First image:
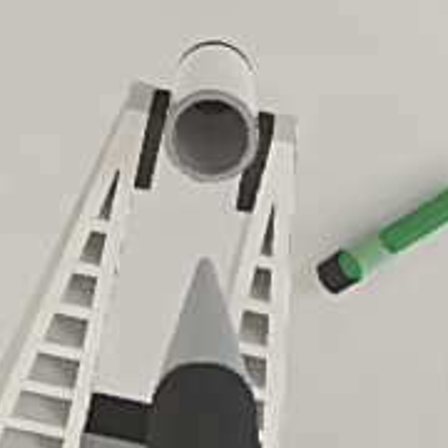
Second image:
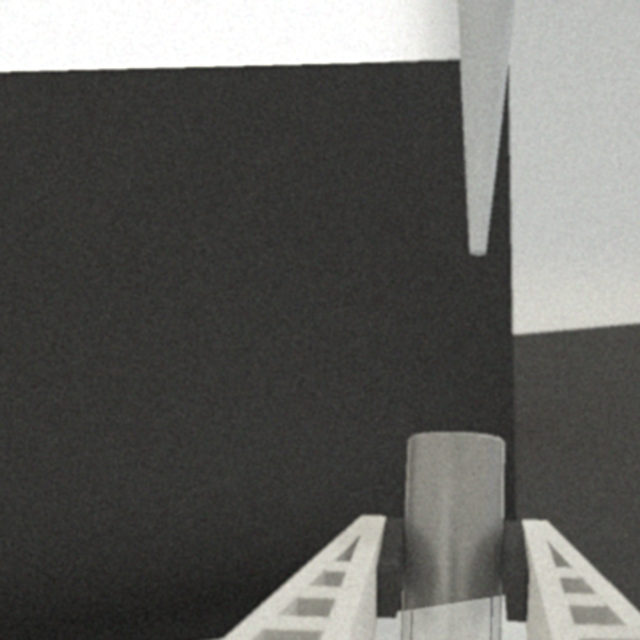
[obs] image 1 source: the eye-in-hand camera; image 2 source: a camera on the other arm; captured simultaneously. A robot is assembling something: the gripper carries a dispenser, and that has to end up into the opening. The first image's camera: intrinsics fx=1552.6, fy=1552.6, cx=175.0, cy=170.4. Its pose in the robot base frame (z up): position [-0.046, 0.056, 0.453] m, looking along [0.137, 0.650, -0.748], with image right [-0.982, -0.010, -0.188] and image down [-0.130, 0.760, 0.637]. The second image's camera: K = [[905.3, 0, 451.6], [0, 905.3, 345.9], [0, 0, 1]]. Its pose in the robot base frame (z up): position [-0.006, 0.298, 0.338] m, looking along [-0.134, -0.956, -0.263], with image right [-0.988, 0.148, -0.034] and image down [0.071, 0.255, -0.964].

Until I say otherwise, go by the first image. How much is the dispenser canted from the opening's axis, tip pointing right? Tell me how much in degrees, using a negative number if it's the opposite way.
-1

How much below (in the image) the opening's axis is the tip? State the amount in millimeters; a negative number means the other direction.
11.4

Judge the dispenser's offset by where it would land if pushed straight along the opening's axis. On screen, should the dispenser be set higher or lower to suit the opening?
higher
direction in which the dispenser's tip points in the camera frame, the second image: [-0.04, 0.97, -0.23]
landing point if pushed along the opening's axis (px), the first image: (207, 221)

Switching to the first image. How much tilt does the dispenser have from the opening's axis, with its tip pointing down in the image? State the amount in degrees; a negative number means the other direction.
-1

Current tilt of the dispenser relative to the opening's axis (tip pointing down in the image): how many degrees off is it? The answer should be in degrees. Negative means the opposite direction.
-1
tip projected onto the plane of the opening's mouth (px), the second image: (473, 425)
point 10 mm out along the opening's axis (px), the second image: (458, 365)
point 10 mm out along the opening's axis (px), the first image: (209, 152)
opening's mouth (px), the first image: (210, 137)
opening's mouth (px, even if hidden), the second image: (456, 439)
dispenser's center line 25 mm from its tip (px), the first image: (204, 332)
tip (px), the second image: (477, 252)
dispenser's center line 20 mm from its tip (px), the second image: (482, 108)
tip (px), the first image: (205, 265)

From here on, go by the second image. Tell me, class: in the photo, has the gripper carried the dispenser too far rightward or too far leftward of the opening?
It has carried it too far rightward.

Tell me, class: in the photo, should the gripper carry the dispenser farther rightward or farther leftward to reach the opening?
It should carry it farther leftward.
